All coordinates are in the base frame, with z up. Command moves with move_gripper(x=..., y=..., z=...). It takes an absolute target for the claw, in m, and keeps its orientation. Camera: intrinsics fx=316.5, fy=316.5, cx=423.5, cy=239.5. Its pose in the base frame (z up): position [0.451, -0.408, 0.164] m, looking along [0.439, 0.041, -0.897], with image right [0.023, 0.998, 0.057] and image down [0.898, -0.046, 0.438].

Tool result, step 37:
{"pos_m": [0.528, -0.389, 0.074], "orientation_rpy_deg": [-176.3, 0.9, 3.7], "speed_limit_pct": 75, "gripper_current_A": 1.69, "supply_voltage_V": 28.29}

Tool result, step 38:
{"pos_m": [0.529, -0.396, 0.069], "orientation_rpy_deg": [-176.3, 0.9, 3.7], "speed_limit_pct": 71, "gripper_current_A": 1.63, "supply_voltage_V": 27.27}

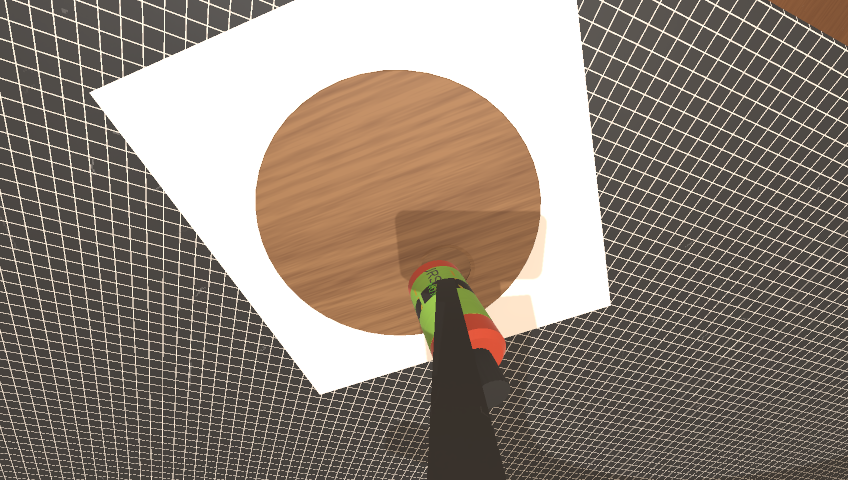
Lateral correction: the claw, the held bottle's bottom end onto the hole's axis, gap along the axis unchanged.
move_gripper(x=0.534, y=-0.389, z=0.069)
